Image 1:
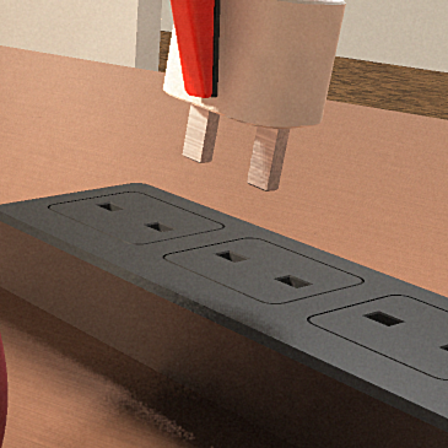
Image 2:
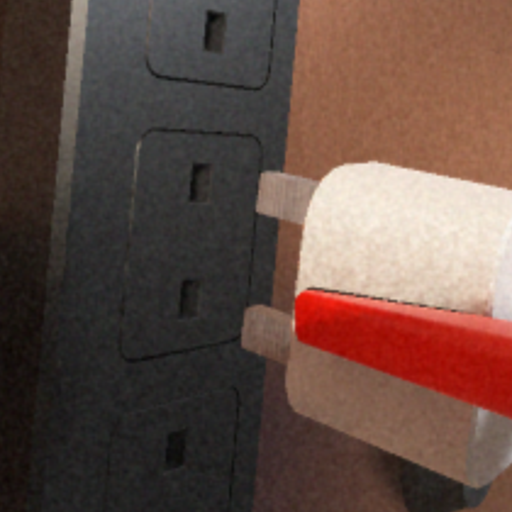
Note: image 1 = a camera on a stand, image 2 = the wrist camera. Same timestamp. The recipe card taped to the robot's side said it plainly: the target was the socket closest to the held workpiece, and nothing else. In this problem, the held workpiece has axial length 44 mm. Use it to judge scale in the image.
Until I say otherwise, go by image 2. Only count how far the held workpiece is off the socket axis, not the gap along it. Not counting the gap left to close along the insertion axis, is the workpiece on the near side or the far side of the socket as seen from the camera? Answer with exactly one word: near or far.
near
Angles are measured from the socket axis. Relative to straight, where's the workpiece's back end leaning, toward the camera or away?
It's leaning away from the camera.
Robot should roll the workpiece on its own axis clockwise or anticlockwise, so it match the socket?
clockwise
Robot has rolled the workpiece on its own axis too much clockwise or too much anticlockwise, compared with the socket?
anticlockwise
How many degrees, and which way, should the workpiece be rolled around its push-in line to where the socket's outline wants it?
3° clockwise.
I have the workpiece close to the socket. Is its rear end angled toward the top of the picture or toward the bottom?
Bottom
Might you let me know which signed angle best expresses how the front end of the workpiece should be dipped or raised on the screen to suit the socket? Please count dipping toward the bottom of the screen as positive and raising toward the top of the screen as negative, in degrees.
+3°
